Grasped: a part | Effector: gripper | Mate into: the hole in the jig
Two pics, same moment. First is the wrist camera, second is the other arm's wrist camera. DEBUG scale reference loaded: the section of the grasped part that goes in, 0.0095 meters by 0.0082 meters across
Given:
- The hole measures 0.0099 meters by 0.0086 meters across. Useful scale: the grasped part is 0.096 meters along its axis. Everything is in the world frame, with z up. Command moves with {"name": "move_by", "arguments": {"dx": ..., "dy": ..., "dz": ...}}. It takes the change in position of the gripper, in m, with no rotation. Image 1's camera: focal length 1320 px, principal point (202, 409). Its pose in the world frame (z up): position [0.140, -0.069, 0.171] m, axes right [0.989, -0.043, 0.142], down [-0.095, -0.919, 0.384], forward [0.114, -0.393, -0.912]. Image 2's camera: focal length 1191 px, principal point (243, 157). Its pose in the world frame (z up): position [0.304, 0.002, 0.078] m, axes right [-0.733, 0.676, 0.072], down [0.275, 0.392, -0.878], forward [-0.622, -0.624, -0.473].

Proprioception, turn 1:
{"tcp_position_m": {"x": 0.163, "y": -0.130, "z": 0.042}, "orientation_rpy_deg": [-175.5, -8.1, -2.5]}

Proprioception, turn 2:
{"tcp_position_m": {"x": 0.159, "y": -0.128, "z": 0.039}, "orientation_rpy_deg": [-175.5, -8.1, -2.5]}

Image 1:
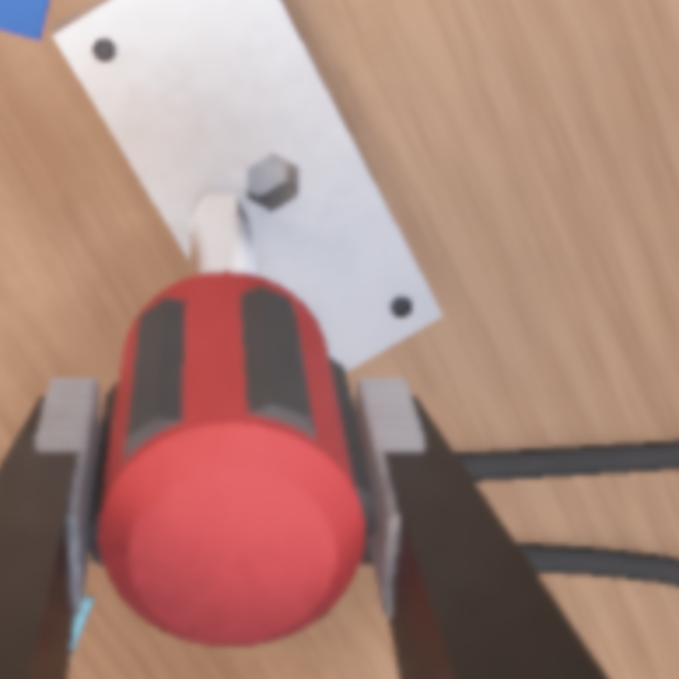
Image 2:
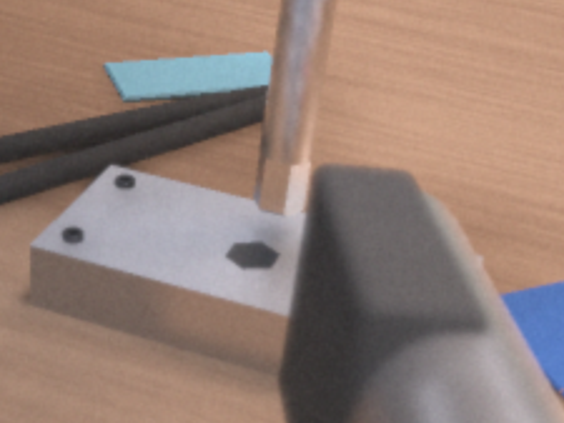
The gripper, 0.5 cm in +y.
{"name": "move_by", "arguments": {"dx": 0.000, "dy": 0.005, "dz": 0.000}}
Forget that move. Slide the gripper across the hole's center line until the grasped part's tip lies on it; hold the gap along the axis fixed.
{"name": "move_by", "arguments": {"dx": 0.009, "dy": 0.004, "dz": 0.000}}
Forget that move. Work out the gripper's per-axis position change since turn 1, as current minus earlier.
{"x": -0.004, "y": 0.002, "z": -0.003}
